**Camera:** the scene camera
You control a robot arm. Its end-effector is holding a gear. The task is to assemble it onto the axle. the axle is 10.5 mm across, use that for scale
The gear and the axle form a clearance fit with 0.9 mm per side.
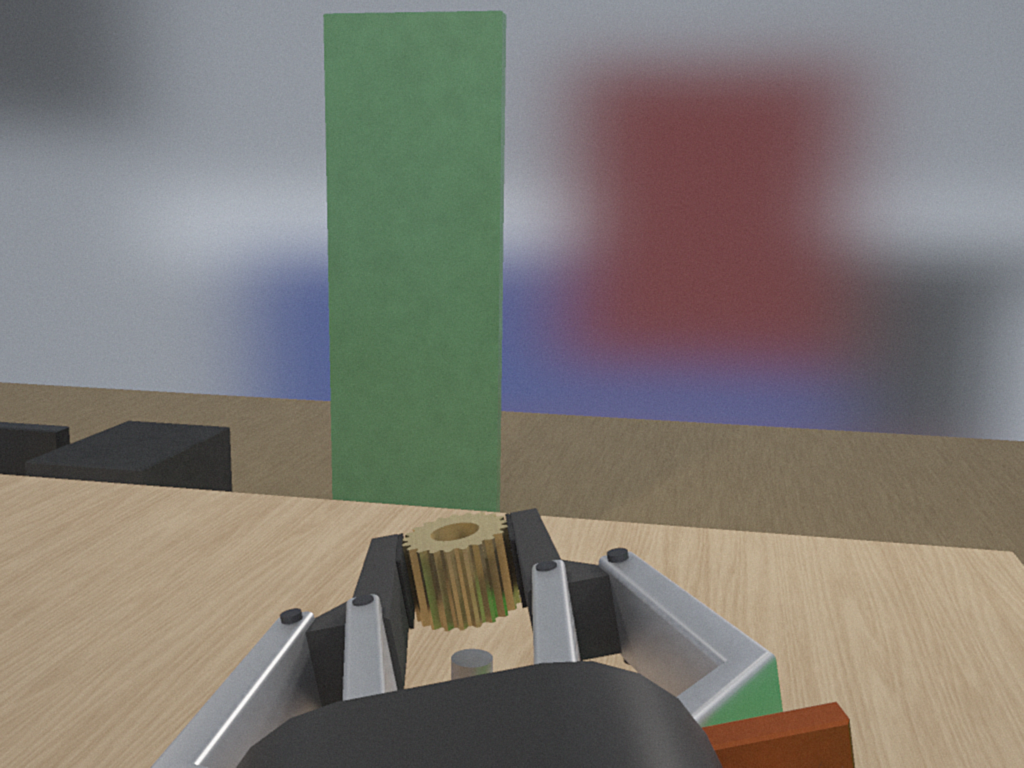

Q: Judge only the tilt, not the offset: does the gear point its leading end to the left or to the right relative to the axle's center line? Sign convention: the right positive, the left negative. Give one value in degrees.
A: +10
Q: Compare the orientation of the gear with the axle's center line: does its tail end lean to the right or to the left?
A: left
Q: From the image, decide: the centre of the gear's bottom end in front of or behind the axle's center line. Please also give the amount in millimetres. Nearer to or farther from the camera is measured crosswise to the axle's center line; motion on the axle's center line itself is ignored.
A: behind, 5.7 mm
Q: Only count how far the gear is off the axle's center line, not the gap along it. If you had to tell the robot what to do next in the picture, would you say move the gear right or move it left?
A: I'd say move it right.
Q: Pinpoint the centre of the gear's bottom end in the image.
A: (468, 606)
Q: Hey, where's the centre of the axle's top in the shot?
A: (472, 657)
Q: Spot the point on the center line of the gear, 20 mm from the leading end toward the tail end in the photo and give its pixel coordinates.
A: (454, 532)
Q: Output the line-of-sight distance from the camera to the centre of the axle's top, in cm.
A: 27.0 cm
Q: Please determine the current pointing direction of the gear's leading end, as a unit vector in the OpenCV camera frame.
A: [0.16, 0.96, 0.21]
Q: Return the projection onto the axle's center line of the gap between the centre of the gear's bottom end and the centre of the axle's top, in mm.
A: 11.1 mm
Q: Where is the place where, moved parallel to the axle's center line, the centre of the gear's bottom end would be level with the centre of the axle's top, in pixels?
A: (468, 647)
